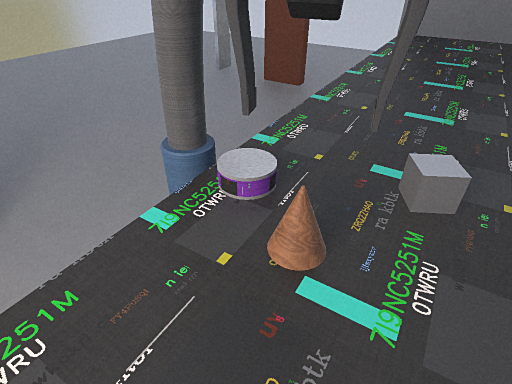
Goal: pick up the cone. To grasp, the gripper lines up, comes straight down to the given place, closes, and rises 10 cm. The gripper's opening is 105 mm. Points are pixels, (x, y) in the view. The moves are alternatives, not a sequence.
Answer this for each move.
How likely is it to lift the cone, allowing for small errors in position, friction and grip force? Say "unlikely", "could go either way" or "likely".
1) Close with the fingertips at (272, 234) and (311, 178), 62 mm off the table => likely
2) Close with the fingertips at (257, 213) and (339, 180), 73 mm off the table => likely
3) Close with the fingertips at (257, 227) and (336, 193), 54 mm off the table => likely
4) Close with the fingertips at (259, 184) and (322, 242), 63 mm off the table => unlikely
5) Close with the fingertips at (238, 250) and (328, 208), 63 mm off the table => unlikely
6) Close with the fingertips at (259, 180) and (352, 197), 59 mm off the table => unlikely
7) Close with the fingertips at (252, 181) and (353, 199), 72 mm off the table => could go either way
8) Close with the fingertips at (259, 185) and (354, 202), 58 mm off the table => unlikely
